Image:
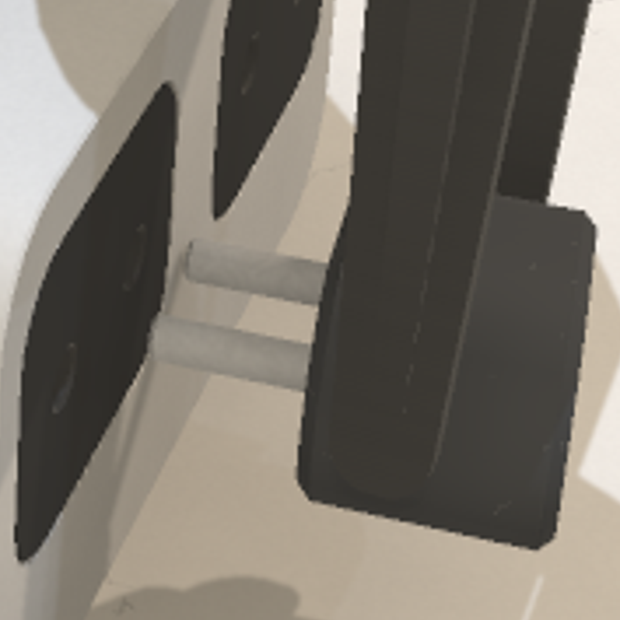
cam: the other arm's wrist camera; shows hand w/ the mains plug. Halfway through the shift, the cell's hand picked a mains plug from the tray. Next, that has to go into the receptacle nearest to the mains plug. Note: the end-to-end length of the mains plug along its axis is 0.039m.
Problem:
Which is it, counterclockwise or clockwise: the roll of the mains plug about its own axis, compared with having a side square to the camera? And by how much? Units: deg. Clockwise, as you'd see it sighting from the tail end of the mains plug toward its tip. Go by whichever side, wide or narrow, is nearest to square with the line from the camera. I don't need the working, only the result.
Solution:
25° counterclockwise
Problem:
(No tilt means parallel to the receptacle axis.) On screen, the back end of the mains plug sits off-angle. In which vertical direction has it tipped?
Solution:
Up
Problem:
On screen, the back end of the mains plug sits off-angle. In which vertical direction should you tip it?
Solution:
Down
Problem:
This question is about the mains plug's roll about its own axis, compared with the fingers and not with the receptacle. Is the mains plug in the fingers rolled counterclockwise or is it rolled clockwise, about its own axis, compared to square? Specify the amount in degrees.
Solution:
0°
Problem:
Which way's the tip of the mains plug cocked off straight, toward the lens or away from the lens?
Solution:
Toward
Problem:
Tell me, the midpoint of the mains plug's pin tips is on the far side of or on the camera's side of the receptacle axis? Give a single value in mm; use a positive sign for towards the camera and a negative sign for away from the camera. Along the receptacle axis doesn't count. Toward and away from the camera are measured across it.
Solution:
-17.5
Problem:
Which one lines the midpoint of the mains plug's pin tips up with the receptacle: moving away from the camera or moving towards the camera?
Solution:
Towards
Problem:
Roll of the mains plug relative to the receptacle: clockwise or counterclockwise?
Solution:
Clockwise
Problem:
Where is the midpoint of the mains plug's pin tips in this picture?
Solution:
[169, 295]
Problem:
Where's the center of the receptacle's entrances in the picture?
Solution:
[101, 316]
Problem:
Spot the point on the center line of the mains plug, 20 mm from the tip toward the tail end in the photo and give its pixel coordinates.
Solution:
[376, 337]
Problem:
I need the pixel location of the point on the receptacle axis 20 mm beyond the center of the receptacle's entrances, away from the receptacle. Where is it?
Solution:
[313, 377]
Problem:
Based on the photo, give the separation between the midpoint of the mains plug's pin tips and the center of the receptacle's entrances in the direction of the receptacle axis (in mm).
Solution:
1.7
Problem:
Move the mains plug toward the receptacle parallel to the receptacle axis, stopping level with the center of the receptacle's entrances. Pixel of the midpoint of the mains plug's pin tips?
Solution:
[152, 291]
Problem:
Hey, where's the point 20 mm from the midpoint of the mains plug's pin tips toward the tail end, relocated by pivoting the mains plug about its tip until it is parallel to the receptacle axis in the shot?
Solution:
[371, 352]
